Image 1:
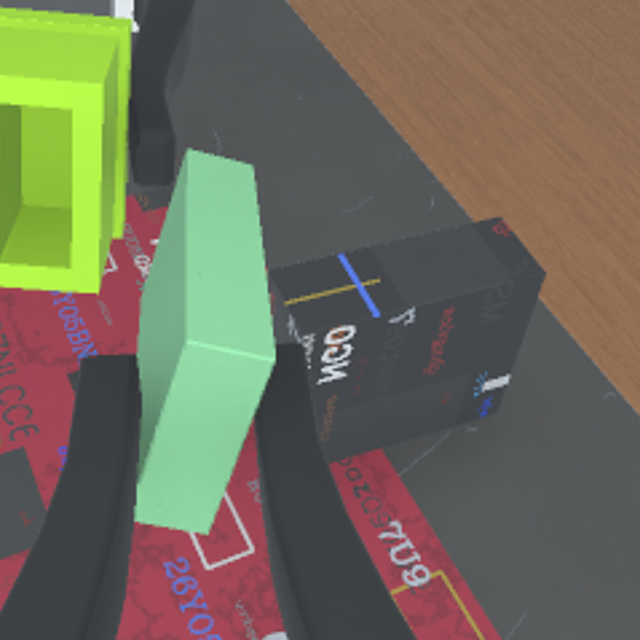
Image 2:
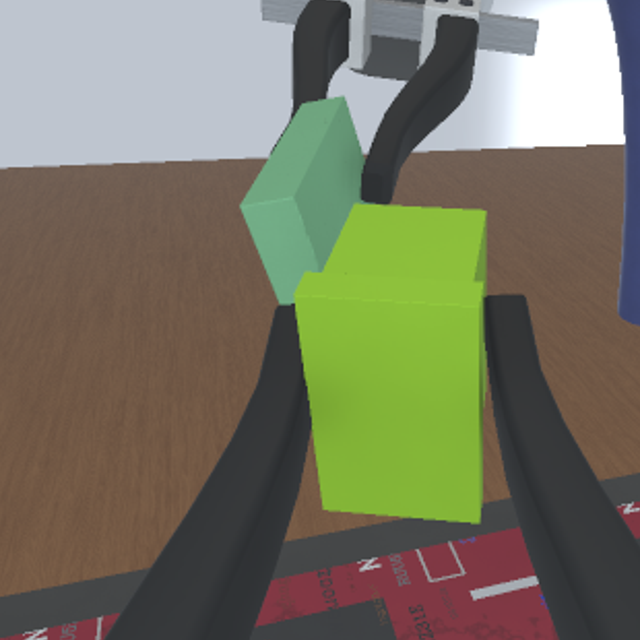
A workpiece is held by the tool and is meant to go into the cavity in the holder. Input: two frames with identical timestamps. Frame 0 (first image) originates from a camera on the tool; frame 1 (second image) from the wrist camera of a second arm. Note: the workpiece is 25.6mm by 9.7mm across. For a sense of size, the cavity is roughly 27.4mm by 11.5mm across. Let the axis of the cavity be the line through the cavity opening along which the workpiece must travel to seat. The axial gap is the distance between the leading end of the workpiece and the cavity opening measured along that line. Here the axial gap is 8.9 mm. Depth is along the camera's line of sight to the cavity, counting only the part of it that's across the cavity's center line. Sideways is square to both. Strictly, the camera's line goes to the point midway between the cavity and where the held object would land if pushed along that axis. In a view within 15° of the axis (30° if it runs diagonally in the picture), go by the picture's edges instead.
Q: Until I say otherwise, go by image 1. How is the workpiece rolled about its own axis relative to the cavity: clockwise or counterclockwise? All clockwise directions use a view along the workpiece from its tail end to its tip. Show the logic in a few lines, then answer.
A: Across its tip, its midline runs from (163, 224) to (227, 239)
Matched to the cavity, that would run from (162, 230) to (228, 233)
So it's rolled about 12° clockwise
Answer: Clockwise

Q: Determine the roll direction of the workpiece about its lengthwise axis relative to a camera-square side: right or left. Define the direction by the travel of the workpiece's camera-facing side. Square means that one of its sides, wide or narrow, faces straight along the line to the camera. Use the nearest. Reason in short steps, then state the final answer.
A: Across its tip, its midline runs from (163, 224) to (227, 239)
Square to the camera, that would run from (162, 232) to (228, 231)
So it's rolled about 16° right
Answer: Right

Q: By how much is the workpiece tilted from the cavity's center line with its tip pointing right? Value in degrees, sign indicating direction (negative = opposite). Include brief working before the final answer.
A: Tip at (195, 232)
30 mm back along its center line: (196, 358)
If it were straight, that would be at (183, 356)
The difference has a component of 13.8 px right
At about 8.25 px/mm, that's 13.8 / 8.25 = 1.7 mm
Its tail end leans asin(1.7 / 30) = 3° that way, so its tip points left
Answer: -3

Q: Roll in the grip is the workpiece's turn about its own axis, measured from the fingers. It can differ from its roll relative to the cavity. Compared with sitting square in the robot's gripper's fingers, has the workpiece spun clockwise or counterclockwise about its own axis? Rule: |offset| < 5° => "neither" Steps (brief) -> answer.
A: Across its tip, its midline runs from (163, 224) to (227, 239)
Square in the fingers, that would run from (162, 234) to (228, 230)
So it's rolled about 19° clockwise
Answer: Clockwise
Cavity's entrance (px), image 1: (34, 189)
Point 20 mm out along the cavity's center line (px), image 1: (6, 257)
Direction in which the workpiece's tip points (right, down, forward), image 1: [-0.07, -0.46, 0.88]
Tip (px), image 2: (290, 264)
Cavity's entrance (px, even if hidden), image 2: (423, 303)
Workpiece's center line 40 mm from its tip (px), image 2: (336, 161)
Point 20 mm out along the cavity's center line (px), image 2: (441, 237)
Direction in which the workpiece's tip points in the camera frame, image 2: [-0.05, 0.48, -0.88]
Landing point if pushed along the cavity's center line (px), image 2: (274, 295)
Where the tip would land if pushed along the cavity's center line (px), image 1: (198, 203)

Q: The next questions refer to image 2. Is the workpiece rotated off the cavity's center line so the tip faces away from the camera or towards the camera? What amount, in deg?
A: Towards, 1°

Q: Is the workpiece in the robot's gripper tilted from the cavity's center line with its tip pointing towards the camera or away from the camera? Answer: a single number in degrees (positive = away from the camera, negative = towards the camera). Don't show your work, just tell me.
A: -1
